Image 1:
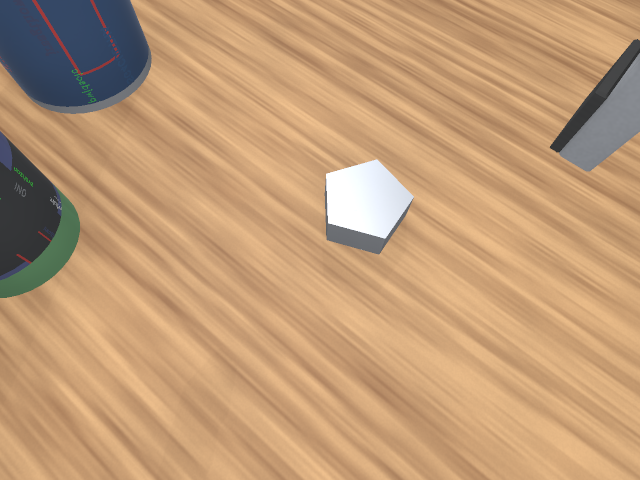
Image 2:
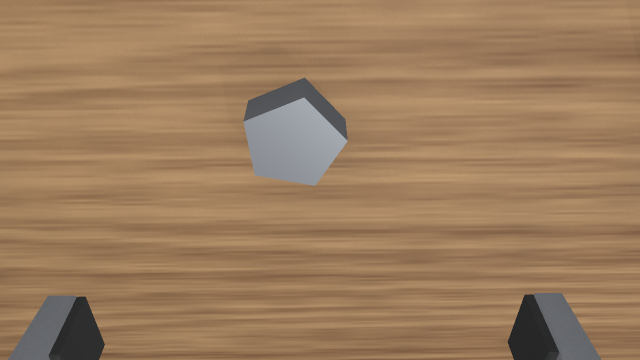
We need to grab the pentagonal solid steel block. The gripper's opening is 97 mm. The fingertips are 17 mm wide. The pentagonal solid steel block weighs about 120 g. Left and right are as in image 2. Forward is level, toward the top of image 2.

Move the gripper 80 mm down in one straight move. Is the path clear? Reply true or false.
true
